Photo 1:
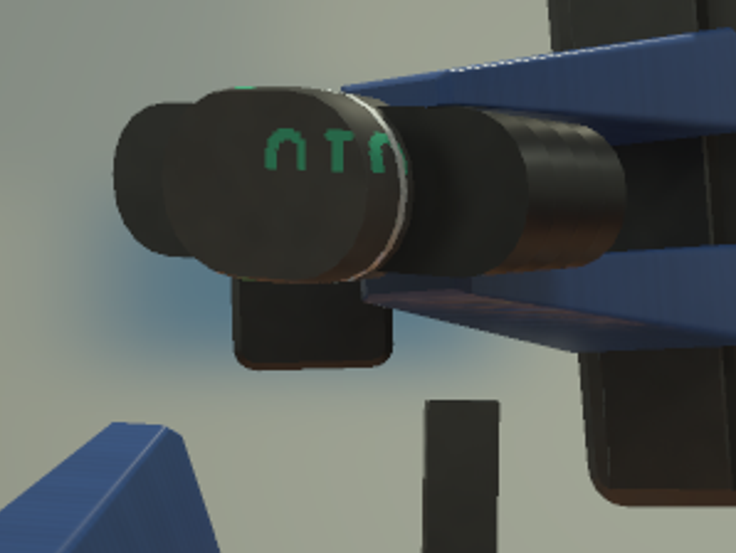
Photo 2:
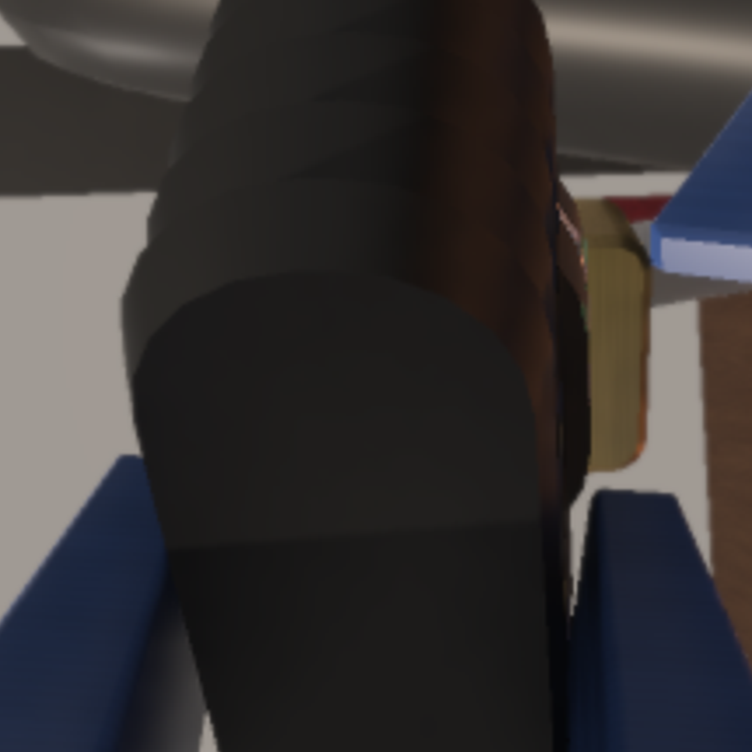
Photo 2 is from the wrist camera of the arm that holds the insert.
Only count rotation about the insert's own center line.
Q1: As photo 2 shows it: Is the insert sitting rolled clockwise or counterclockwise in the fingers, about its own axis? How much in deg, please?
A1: 7 degrees counterclockwise
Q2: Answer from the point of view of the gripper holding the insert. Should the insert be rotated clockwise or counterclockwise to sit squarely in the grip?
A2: Clockwise
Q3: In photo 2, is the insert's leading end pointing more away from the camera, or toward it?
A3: Away
